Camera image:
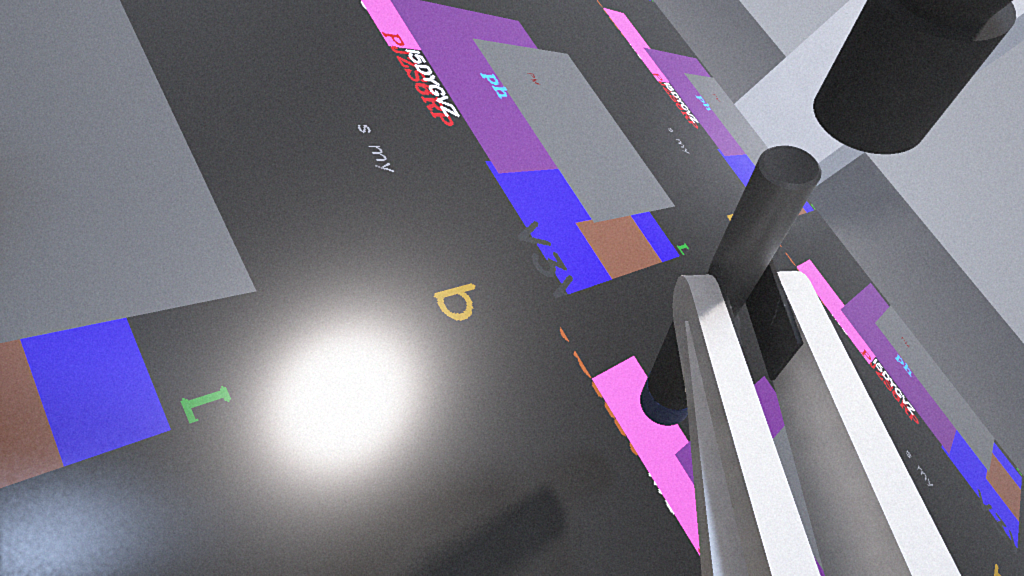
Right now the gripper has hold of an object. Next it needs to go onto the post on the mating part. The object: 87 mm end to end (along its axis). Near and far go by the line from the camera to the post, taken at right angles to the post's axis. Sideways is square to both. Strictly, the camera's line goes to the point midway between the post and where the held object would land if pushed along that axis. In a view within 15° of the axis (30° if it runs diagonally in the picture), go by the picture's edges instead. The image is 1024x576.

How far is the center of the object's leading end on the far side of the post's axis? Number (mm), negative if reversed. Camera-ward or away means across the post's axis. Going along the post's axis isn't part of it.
+9.8
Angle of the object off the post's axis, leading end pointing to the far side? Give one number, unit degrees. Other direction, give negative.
+1
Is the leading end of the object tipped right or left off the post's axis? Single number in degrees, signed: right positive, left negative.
-1
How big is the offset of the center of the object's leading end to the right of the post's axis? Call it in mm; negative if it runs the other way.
+5.0
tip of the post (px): (791, 164)
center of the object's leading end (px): (867, 117)
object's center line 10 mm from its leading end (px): (912, 47)
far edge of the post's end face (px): (800, 148)
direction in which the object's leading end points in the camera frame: [0.01, 0.53, 0.85]
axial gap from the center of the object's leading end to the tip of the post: 2.9 mm
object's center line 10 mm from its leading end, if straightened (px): (911, 46)
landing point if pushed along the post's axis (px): (856, 134)
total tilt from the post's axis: 1 degree
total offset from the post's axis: 11.0 mm
